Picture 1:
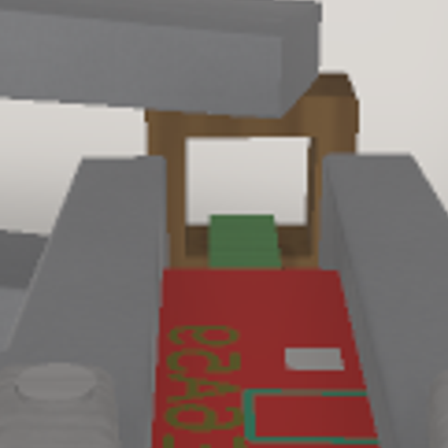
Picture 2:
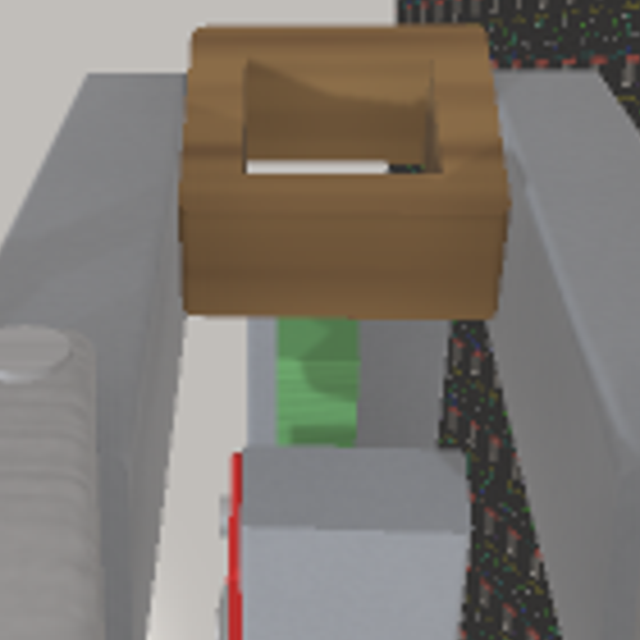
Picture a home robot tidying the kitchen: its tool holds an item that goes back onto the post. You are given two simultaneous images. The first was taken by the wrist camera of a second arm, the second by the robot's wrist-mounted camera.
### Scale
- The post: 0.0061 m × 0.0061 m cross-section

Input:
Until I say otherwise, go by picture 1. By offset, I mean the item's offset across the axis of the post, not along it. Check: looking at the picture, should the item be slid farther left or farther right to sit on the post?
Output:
Farther left
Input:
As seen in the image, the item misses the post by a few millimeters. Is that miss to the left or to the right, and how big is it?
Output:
To the right, 1.2 mm
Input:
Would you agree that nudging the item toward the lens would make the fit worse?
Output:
Yes
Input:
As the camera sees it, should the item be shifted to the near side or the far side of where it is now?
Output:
the far side
